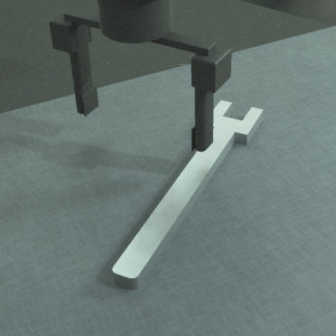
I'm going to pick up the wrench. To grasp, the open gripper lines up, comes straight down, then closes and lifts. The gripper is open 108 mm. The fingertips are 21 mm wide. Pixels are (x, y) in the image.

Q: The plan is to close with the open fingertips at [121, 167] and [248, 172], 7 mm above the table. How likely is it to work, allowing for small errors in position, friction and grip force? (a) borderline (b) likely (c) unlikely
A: a
